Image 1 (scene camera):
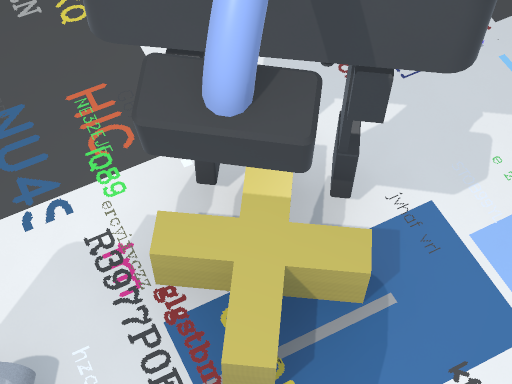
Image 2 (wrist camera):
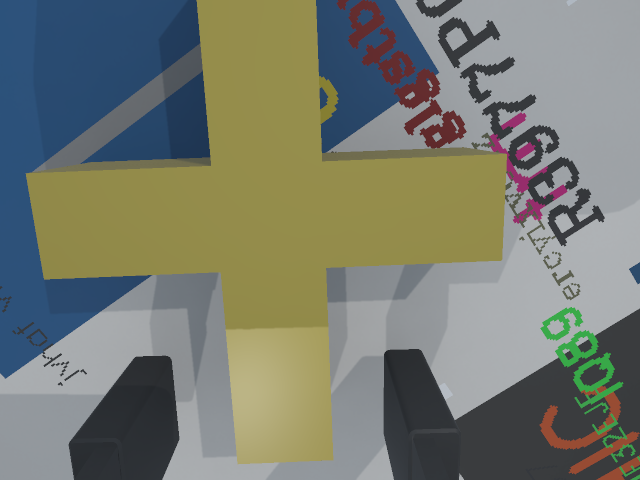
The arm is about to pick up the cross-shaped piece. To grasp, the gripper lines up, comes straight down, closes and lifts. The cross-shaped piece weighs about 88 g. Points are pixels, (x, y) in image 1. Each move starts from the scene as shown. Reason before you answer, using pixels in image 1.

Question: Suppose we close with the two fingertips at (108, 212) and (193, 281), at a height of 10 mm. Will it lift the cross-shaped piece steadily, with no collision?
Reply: Way in: a finger hits the cross-shaped piece at (224, 258).
Answer: No.

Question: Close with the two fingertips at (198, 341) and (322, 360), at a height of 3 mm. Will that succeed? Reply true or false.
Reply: Way in: clear.
The fingers overlap it by 25 mm from their tips.
Width at the pads: 21 mm
Once gripped, the pads press on it head-on.
Weight: about 88 g
Center of mass: (261, 257), 37 mm horizontally from the middle of where it's gripped
The pads can hold that.
Answer: true

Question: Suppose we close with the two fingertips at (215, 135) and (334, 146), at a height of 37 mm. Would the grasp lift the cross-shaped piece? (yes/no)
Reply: Way in: clear.
Between the pads: nothing. They close 9 mm short of it.
Answer: no

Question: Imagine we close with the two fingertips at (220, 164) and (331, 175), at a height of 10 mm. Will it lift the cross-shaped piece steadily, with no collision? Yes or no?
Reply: Way in: clear.
The fingers overlap it by 18 mm from their tips.
Width at the pads: 19 mm
Once gripped, the pads press on it head-on.
Weight: about 88 g
Center of mass: (261, 257), 48 mm horizontally from the middle of where it's gripped
The pads can hold that.
Answer: Yes

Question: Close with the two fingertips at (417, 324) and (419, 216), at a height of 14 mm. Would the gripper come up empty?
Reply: Way in: clear.
Between the pads: nothing. They close 10 mm to the side of it.
Answer: Yes.
